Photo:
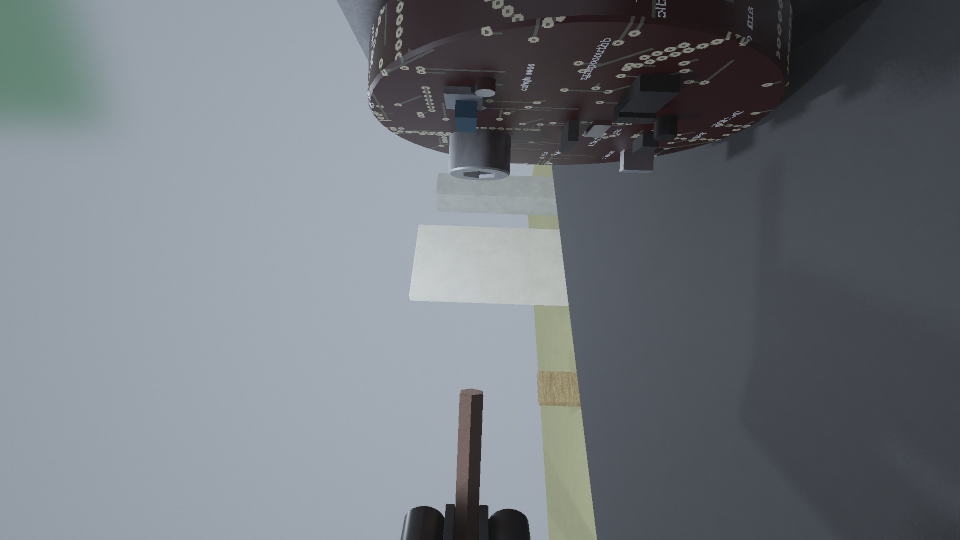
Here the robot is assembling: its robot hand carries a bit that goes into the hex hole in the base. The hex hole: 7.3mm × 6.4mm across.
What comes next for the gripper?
It's lined up and straight, so push it straight in.

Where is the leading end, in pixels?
(471, 391)

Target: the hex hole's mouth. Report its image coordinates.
(479, 174)

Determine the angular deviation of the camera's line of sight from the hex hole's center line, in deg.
79°

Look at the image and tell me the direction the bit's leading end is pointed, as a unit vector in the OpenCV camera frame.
[0.04, -1.00, -0.01]

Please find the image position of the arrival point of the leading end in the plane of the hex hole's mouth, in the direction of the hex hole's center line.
(479, 174)

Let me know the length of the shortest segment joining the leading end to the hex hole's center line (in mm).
0.1 mm
